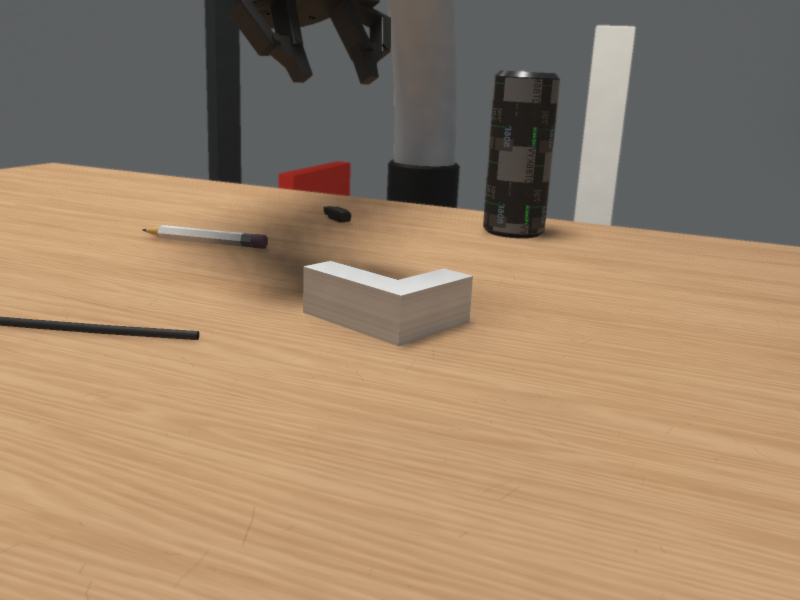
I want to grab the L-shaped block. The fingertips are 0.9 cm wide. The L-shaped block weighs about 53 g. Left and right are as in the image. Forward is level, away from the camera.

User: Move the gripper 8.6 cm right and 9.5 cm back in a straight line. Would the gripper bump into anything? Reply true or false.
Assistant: false
